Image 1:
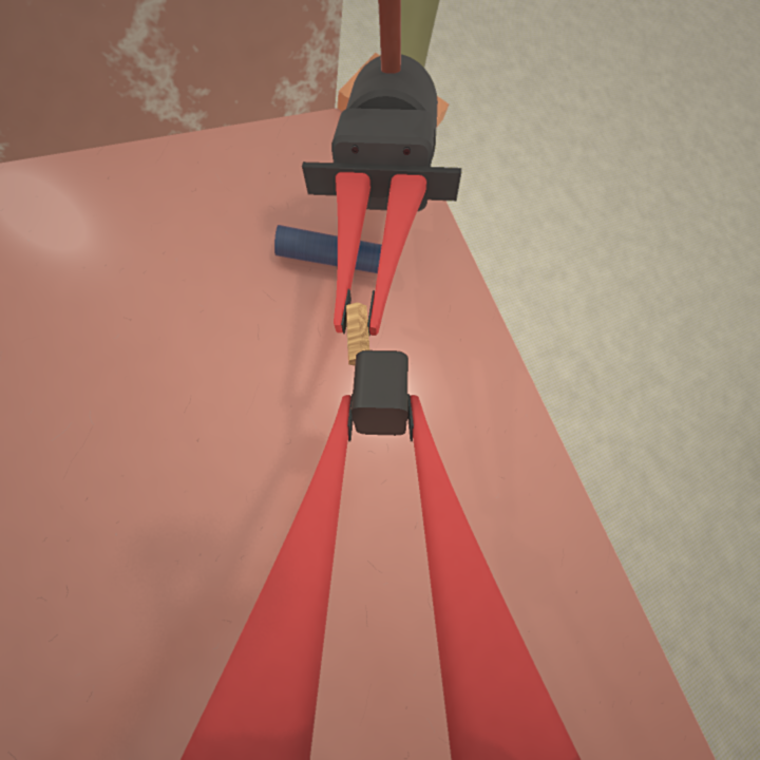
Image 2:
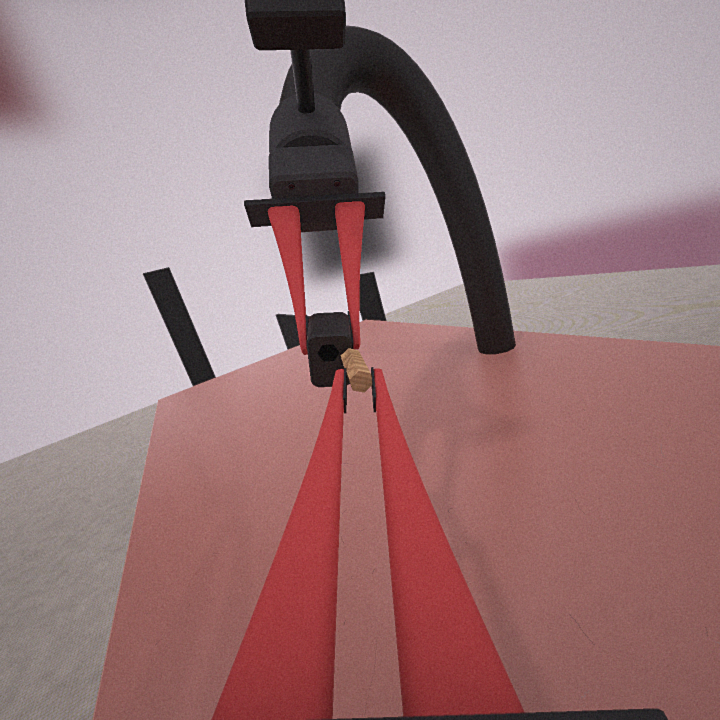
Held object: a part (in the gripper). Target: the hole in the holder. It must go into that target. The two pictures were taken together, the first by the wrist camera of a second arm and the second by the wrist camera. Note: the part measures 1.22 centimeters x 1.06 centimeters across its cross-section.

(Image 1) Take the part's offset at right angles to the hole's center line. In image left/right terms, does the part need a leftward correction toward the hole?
No

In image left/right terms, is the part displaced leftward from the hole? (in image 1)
Yes

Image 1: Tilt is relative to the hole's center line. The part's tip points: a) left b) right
b

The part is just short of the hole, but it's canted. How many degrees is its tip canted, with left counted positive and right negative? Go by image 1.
-7.2°

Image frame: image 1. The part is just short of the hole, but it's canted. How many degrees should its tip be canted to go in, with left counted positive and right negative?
+7.2°

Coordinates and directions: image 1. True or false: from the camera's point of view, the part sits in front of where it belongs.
False

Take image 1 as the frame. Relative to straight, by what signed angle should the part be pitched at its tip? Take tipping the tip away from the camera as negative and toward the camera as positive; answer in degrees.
+8.7°
